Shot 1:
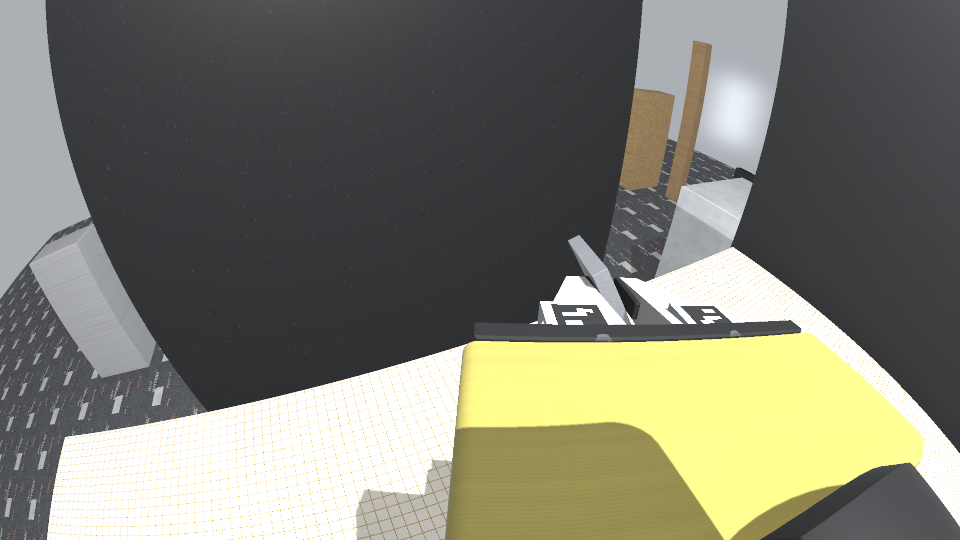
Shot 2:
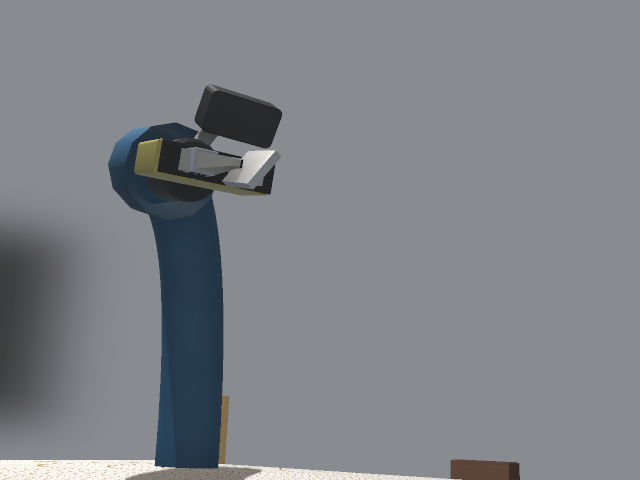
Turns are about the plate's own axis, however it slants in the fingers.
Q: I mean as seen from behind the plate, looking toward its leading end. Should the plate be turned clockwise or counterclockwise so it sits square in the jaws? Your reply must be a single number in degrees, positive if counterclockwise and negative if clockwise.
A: -31
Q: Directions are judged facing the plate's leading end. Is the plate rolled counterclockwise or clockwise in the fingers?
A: clockwise
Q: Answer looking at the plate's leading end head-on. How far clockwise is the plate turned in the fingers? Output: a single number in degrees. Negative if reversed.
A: 31
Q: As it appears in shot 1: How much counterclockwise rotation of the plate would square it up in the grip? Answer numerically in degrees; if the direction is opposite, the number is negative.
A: -31
